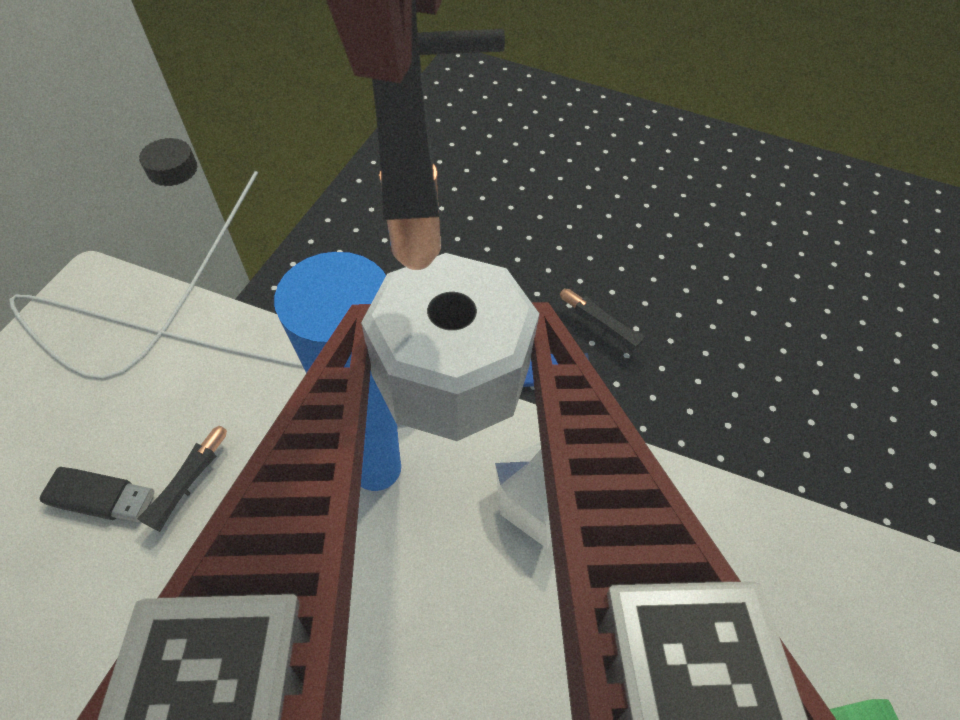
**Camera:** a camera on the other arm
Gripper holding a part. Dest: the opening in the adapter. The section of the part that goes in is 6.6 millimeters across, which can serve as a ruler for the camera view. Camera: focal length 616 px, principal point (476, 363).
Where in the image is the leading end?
(417, 258)
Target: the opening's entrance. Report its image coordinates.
(451, 310)
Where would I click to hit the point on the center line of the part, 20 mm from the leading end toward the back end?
(403, 134)
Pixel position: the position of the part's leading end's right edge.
(432, 257)
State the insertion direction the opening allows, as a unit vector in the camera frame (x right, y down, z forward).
[-0.03, 0.56, 0.83]
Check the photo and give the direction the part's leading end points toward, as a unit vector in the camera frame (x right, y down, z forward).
[-0.01, 0.53, 0.85]
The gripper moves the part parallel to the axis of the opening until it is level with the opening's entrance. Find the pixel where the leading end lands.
(420, 301)
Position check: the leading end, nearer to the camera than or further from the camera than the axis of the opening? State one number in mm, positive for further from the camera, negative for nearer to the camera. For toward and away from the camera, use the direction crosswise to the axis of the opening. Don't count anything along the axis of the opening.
+2
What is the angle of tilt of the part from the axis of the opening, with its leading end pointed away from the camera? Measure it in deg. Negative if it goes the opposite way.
+2
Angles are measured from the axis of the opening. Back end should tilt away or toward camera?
away
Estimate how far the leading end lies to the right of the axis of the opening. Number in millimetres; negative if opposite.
-5
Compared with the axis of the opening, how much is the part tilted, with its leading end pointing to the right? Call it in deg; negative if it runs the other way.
+2
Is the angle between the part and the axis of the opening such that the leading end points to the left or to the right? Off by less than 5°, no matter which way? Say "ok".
ok
